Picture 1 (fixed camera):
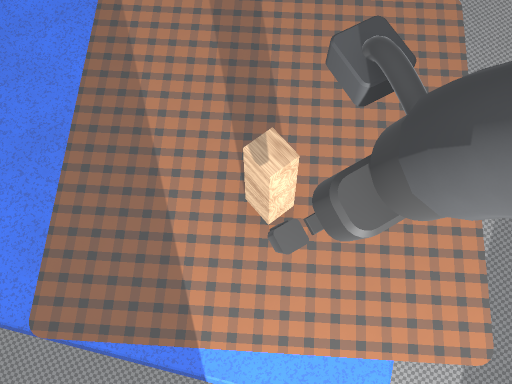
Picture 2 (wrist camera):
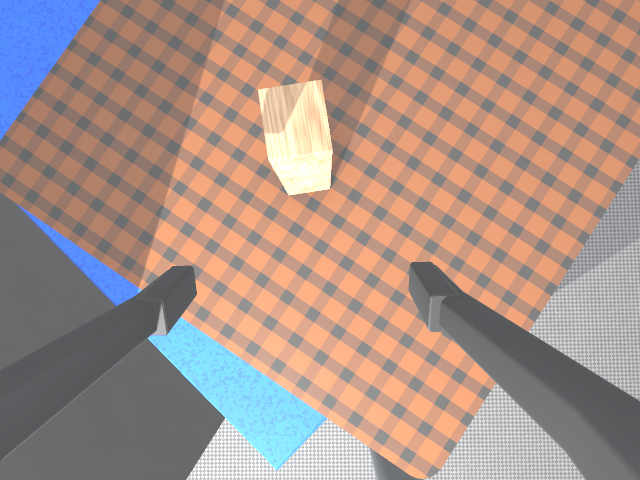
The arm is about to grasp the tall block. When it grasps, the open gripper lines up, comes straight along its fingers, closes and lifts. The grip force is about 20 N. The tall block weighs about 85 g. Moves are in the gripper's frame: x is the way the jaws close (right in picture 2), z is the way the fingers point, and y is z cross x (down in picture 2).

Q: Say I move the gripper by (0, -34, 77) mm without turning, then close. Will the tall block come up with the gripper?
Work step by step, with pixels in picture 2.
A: Open fingertips: (230, 174) and (382, 171)
Their height above the table: 86 mm
Way in: clear.
The fingers overlap it by 8 mm from their tips.
They meet a corner or a slope.
That's too steep for friction to hold.
Answer: No
